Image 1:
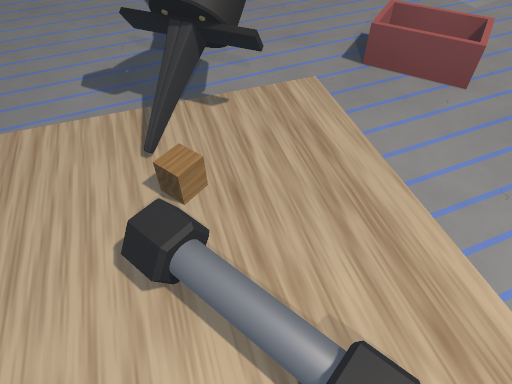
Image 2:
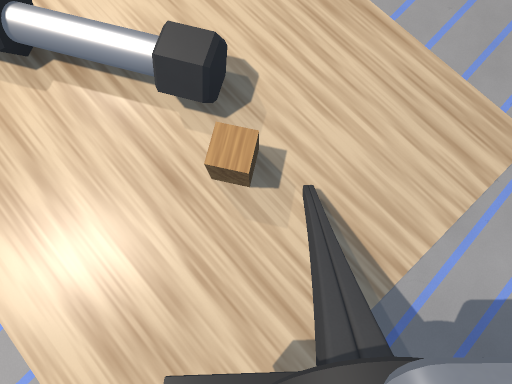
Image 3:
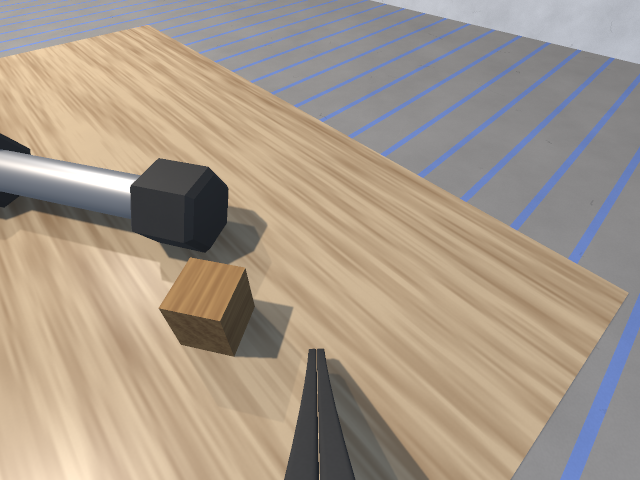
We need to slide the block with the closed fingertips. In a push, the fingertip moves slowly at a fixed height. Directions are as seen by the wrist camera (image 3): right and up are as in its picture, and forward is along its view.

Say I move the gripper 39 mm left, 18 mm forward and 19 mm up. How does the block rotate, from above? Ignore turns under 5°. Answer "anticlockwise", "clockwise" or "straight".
anticlockwise

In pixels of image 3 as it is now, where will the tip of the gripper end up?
[231, 301]

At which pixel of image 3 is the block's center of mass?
[212, 307]

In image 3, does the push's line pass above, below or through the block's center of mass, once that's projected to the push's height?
Above it

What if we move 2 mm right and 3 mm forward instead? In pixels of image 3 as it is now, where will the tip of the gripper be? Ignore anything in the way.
[320, 352]

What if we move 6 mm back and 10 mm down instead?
[316, 387]
